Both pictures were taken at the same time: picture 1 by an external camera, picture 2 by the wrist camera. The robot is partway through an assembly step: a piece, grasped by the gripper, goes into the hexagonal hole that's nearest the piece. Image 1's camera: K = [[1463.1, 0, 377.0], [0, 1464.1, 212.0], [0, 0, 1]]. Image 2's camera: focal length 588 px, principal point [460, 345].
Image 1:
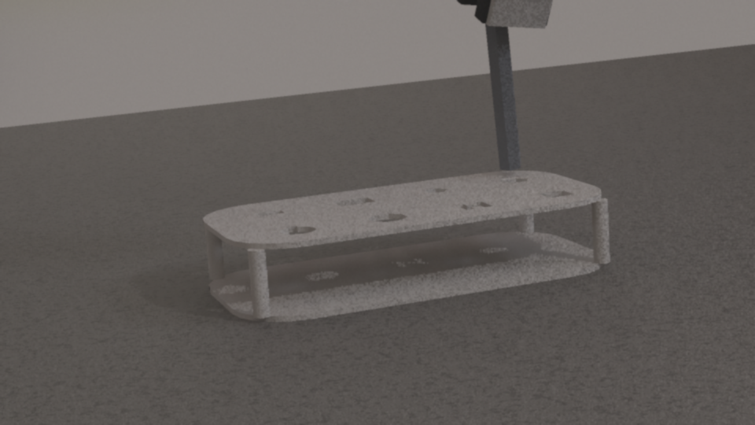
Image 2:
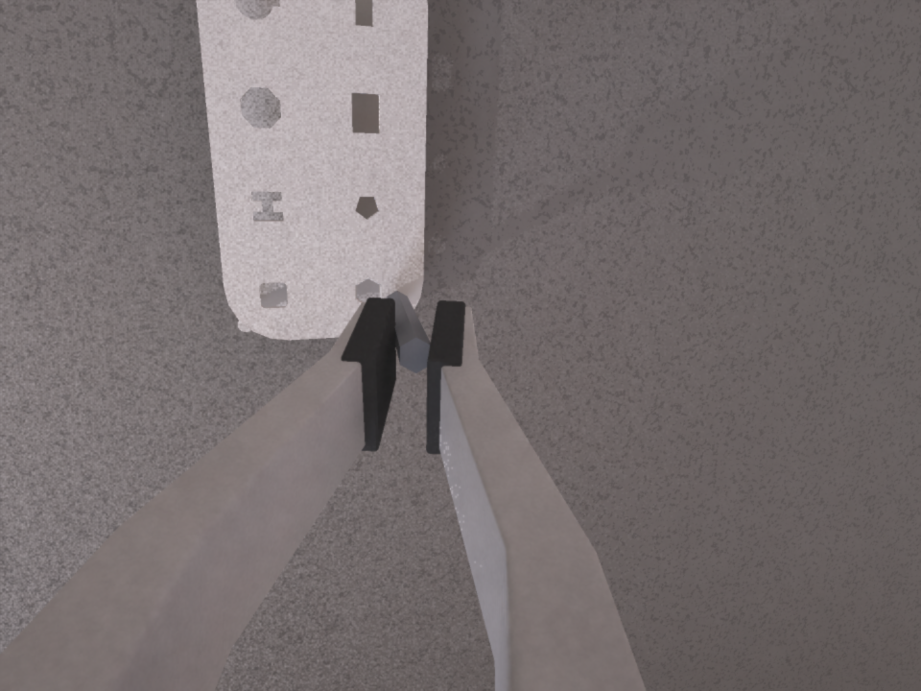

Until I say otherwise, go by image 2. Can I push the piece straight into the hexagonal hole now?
Not yet. Tilt the piece's tail end 8° to the right and 7° toward the bottom of the picture, pivoting on its tip. Move the piece 9 mm to the left and 3 mm toward the top of the picture. Then push it straight in.
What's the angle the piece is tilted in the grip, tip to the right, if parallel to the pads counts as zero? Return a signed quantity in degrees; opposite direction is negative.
-10
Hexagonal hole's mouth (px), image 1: [514, 179]
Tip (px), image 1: [510, 166]
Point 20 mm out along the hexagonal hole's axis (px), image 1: [511, 120]
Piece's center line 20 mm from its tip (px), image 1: [505, 110]
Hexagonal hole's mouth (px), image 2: [368, 292]
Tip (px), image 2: [397, 302]
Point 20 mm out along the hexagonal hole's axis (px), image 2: [377, 307]
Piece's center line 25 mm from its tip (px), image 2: [401, 314]
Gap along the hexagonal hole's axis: 3 mm
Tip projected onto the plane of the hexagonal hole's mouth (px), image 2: [395, 300]
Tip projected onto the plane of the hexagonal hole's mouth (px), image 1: [510, 174]
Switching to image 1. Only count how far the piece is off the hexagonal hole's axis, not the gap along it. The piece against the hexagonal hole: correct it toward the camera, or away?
toward the camera
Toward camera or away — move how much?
10 mm toward the camera.
